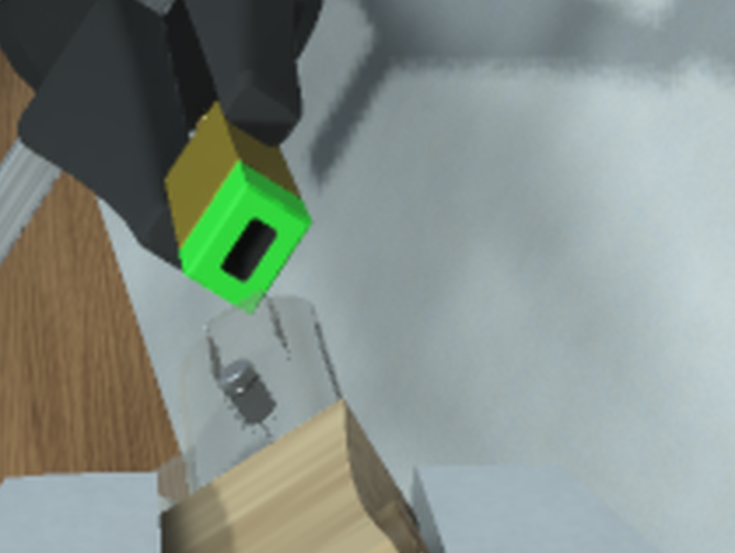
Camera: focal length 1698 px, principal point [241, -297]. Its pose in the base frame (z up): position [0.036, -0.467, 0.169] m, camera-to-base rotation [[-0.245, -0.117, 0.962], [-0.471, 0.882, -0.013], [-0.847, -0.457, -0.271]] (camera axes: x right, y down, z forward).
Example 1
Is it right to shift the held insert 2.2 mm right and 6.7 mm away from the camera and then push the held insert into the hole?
Not yet. Twist the held insert 26° counterclockwise, as seen from its rear end. Then make that move, and push it straight in.
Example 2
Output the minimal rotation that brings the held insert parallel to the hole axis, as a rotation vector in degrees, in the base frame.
[0, -2, 0]
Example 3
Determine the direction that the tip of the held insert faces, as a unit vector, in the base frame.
[0.98, 0.00, -0.19]
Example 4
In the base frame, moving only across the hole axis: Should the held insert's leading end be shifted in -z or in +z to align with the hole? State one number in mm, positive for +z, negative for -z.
-6.2
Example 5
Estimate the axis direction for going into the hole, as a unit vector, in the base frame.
[0.99, 0.00, -0.16]
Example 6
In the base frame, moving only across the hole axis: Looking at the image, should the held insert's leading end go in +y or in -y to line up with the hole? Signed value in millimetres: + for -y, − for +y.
-3.3
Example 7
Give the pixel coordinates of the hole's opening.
[249, 250]
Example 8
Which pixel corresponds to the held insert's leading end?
[241, 318]
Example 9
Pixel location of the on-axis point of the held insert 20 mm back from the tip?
[267, 444]
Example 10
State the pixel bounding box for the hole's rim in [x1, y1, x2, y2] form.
[219, 216, 278, 283]
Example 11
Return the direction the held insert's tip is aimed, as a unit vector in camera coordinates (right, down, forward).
[-0.08, -0.03, 1.00]
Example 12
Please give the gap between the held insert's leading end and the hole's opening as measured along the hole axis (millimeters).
29.1
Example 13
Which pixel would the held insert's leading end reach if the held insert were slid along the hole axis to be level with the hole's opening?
[205, 188]
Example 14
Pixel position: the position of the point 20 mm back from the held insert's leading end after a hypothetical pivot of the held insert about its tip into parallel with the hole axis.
[277, 450]
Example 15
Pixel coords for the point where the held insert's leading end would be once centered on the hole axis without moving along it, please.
[294, 394]
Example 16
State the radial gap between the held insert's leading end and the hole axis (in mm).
7.0
